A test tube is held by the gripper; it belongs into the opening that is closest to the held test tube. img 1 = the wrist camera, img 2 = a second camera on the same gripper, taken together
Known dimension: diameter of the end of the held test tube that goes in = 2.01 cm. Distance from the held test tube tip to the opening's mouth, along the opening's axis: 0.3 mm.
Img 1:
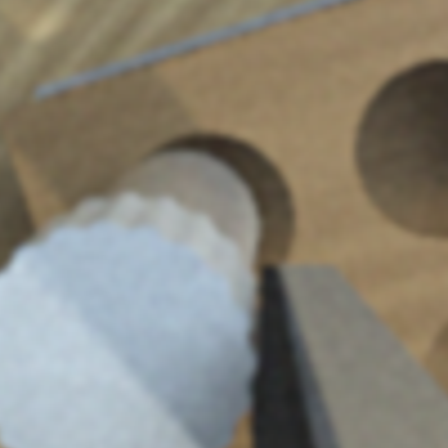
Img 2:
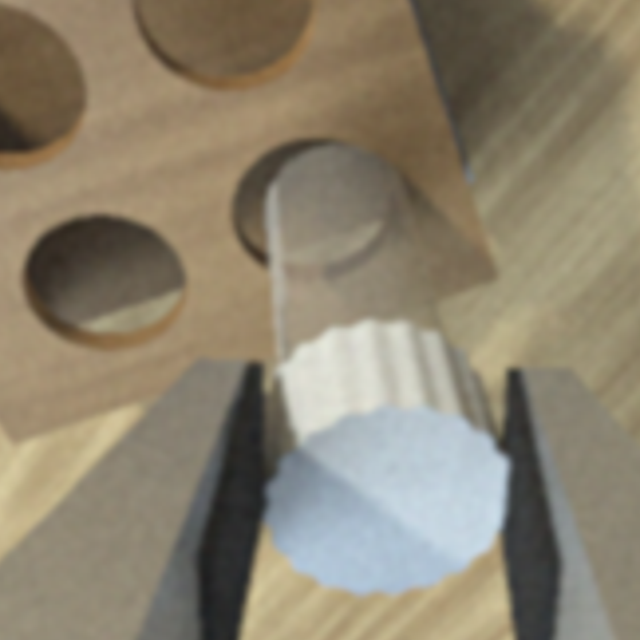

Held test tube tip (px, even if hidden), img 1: (180, 226)
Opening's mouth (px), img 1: (207, 220)
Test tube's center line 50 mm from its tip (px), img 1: (131, 322)
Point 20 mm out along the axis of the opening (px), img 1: (193, 248)
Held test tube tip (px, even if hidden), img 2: (337, 206)
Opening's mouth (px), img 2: (313, 212)
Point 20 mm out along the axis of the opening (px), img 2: (324, 287)
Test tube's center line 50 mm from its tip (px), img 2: (375, 419)
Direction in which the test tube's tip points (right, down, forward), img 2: [-0.14, -0.58, 0.80]
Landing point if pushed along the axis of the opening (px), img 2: (337, 205)
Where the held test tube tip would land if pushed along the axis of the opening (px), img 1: (181, 226)

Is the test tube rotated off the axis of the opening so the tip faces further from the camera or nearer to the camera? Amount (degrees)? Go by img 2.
Further, 1°

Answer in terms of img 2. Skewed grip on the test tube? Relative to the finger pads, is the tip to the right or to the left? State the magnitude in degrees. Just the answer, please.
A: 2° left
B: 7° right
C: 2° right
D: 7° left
D
